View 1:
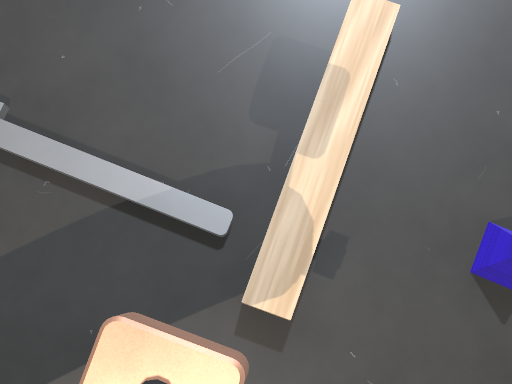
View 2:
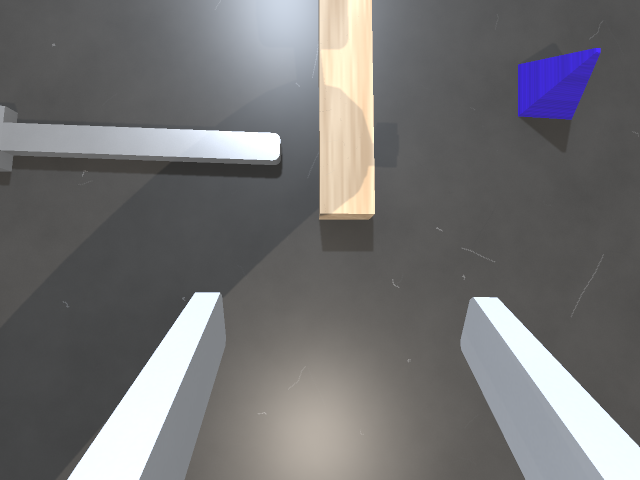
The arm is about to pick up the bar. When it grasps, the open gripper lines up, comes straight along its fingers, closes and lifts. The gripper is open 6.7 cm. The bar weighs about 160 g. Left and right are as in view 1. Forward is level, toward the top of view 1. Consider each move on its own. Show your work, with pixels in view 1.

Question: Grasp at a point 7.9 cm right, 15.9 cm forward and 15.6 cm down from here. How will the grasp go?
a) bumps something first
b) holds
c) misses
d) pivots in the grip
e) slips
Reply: Open fingertips: (284, 142) and (366, 173)
Their height above the table: 1.9 cm
Way in: clear.
The fingers overlap it by 1.4 cm from their tips.
Width at the pads: 3.7 cm
Once gripped, the pads press on it head-on.
Weight: about 160 g
Center of mass: (322, 151)
The pads can hold that.
Answer: b

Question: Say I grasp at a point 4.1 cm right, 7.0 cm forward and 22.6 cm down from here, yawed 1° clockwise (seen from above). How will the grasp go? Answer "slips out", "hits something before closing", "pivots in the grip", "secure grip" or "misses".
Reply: Open fingertips: (237, 266) and (311, 296)
Their height above the table: -5.0 cm
Way in: a finger hits the table at (299, 339).
Answer: hits something before closing

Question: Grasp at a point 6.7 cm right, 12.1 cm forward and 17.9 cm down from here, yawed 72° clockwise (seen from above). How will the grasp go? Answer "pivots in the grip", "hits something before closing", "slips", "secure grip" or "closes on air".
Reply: Open fingertips: (306, 255) and (309, 170)
Their height above the table: -0.3 cm
Way in: a finger hits the bar at (275, 249).
Answer: hits something before closing

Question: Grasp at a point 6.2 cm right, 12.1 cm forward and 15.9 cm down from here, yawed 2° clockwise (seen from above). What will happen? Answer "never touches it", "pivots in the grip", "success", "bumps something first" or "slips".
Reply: Open fingertips: (263, 191) and (345, 225)
Their height above the table: 1.7 cm
Way in: clear.
The fingers overlap it by 1.7 cm from their tips.
Width at the pads: 3.8 cm
Once gripped, the pads press on it head-on.
Weight: about 160 g
Center of mass: (322, 151)
The pads can hold that.
Answer: success

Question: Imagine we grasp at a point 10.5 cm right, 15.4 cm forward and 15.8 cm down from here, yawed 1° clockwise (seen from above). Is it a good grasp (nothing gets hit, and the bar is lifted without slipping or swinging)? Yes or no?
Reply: Open fingertips: (318, 149) and (401, 181)
Their height above the table: 1.8 cm
Way in: a finger hits the bar at (313, 162).
Answer: No
